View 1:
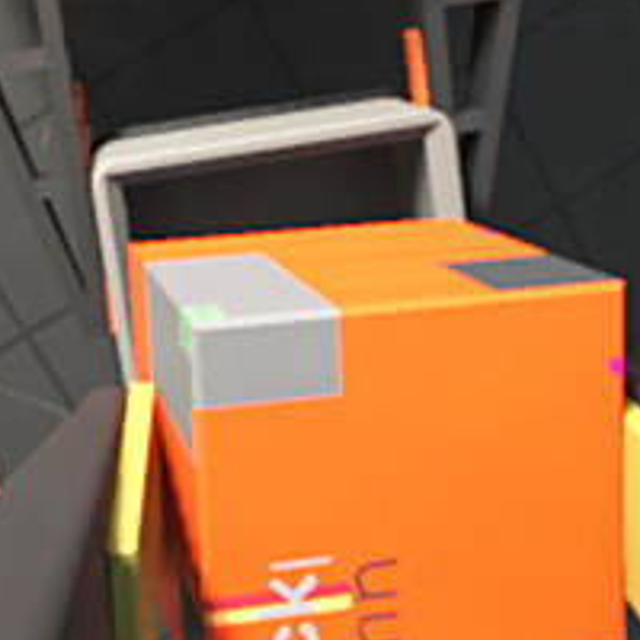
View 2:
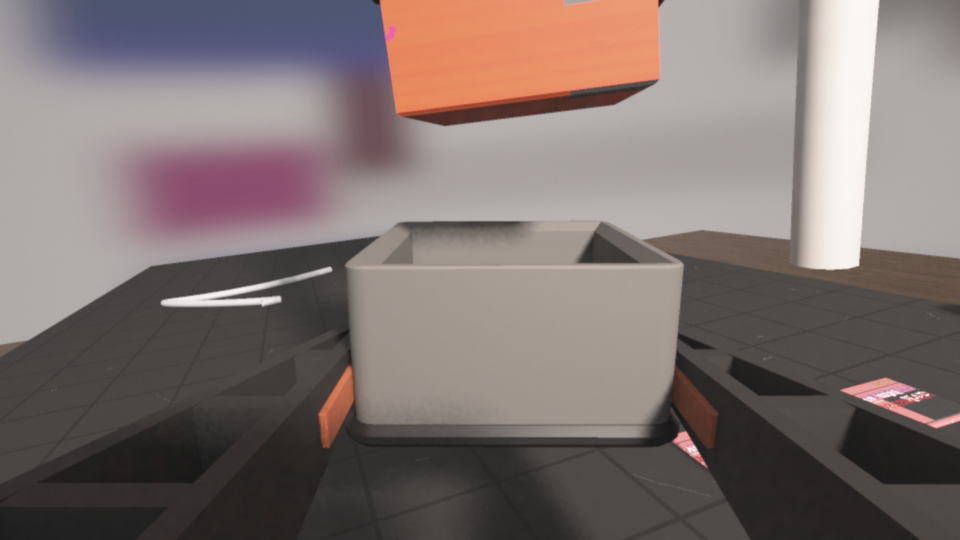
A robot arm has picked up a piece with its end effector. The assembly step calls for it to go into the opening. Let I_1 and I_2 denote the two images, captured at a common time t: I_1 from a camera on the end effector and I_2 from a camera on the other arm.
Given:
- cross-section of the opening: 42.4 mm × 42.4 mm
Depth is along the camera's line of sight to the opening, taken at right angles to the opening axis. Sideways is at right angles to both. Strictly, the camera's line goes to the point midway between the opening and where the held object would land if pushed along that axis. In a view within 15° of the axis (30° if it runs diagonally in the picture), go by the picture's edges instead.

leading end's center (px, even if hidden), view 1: (301, 392)
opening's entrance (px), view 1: (296, 313)
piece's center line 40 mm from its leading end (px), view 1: (419, 519)
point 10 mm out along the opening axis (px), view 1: (308, 332)
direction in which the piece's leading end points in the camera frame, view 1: [-0.17, -0.12, 0.98]
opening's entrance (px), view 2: (507, 237)
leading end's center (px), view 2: (526, 110)
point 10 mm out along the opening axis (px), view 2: (507, 184)
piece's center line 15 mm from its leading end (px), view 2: (518, 22)
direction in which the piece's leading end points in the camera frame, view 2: [0.11, 0.97, 0.23]
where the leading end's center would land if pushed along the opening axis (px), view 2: (524, 234)
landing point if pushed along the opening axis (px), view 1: (274, 340)

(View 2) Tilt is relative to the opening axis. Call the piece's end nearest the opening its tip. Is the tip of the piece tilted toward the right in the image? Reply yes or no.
yes

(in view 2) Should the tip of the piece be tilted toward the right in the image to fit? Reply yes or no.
no

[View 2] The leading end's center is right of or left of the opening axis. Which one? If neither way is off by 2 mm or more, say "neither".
right

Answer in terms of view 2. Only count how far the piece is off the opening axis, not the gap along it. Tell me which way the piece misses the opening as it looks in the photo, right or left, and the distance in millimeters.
Right, 3.4 millimeters

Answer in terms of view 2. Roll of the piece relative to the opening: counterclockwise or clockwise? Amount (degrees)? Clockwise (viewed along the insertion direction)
clockwise, 6°

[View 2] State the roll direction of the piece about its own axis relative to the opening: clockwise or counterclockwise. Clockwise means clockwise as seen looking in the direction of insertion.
clockwise

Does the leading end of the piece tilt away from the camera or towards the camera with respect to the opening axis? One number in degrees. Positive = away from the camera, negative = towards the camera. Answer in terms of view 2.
1

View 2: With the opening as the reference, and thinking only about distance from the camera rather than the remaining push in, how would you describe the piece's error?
Further from the camera than the target

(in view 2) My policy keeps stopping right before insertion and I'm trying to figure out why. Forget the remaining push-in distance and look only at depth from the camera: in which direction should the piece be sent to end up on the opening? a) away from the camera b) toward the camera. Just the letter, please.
b
